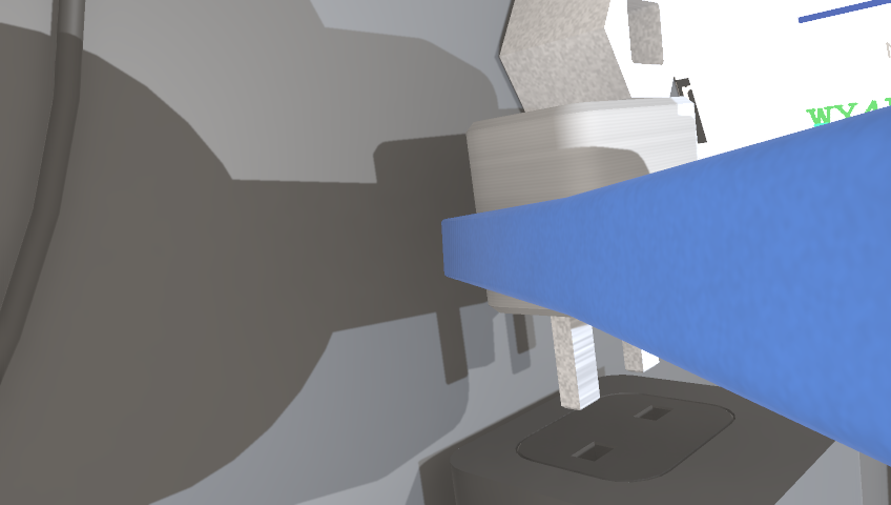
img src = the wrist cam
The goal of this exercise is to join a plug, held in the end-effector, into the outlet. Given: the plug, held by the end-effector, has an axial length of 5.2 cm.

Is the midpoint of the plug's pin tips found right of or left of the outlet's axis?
Left
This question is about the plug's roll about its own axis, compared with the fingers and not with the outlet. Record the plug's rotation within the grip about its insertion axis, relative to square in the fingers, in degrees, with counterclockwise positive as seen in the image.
+24°
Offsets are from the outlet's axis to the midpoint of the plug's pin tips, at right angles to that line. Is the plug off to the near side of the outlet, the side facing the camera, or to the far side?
near
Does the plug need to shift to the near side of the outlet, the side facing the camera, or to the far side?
far
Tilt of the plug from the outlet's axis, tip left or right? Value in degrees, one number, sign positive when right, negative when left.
0
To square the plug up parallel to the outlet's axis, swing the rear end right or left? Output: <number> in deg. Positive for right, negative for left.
0
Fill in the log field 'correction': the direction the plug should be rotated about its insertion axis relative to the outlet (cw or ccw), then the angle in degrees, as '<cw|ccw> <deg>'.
cw 2
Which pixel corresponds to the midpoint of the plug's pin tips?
(613,385)
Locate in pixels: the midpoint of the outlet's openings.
(625,430)
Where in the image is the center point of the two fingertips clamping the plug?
(581,238)
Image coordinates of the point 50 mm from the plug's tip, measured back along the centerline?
(583,118)
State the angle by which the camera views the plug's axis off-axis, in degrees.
72°
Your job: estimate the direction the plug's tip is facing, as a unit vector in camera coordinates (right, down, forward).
[0.13, 0.98, 0.12]
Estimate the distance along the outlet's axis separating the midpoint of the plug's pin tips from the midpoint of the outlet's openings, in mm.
11.8 mm
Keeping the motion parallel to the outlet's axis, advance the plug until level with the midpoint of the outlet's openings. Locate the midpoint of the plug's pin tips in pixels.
(620,444)
